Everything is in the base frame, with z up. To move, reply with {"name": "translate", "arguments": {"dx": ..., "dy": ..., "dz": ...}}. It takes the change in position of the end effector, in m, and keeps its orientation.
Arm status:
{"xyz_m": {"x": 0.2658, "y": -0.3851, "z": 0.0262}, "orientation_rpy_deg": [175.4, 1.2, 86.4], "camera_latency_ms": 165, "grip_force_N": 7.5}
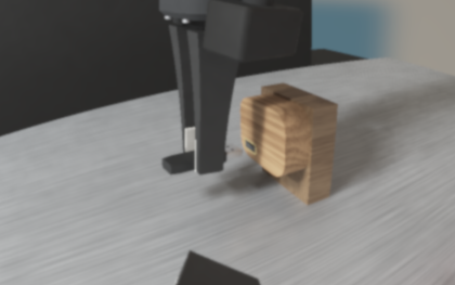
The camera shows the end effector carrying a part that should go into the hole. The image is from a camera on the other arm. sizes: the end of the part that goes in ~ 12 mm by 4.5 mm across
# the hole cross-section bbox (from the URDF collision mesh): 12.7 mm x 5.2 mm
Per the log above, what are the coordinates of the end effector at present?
{"x": 0.2658, "y": -0.3851, "z": 0.0262}
